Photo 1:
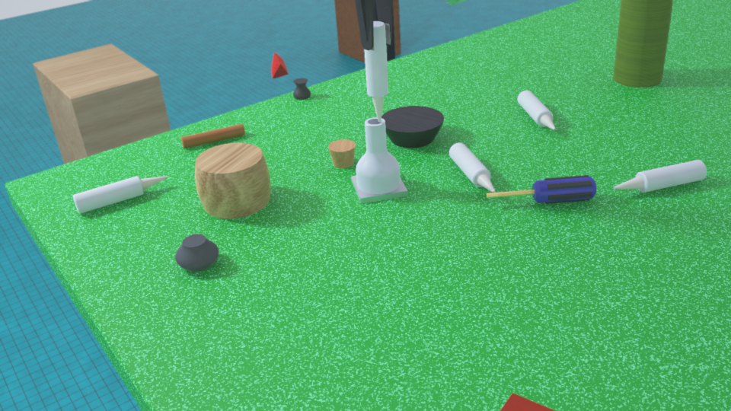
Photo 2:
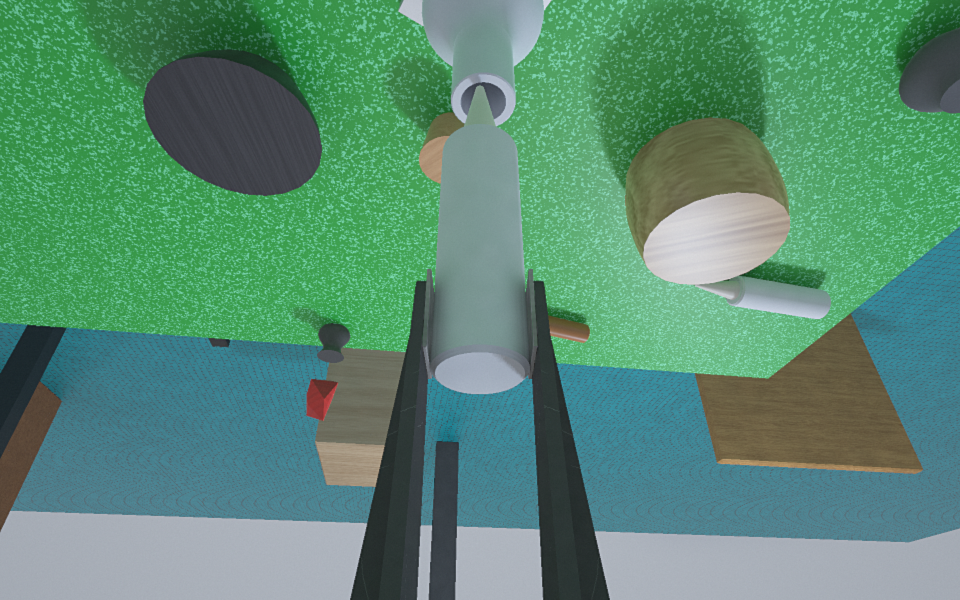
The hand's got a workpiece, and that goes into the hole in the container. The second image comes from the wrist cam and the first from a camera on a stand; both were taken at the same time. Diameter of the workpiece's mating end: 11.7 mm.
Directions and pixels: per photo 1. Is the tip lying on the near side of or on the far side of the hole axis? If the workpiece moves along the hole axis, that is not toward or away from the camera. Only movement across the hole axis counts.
near side
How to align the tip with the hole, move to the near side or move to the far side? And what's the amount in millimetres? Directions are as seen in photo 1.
far side, 2.9 mm
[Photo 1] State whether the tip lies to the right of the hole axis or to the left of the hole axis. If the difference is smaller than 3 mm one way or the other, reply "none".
right
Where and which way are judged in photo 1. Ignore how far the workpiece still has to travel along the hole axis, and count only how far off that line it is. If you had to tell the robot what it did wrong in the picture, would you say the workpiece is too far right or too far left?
I'd say it's too far right.
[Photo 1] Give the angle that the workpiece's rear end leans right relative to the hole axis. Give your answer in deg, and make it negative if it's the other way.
0
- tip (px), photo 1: (379, 121)
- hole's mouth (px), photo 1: (374, 121)
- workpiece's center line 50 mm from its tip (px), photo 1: (376, 68)
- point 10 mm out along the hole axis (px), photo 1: (374, 111)
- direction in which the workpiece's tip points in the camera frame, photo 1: [0.06, 0.86, 0.51]
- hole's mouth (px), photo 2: (483, 102)
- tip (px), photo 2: (479, 89)
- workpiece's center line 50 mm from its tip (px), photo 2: (479, 221)
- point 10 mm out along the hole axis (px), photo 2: (483, 124)
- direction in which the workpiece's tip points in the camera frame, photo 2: [0.00, -0.82, 0.57]
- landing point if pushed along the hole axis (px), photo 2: (479, 87)
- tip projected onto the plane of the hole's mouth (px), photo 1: (379, 122)
